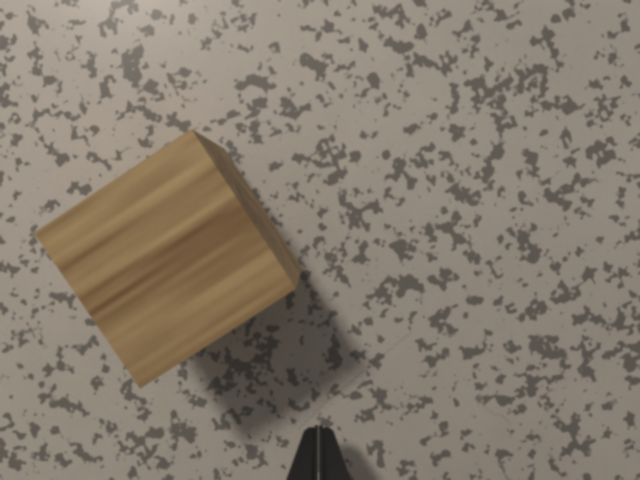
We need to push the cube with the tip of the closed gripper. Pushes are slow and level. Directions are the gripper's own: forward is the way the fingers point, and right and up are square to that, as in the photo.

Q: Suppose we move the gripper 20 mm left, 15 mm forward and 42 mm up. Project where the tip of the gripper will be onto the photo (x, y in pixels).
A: [240, 264]

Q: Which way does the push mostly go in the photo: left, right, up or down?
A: up

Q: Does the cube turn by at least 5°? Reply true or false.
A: true

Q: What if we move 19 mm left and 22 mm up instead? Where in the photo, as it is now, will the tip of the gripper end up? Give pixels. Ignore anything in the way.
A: [240, 366]
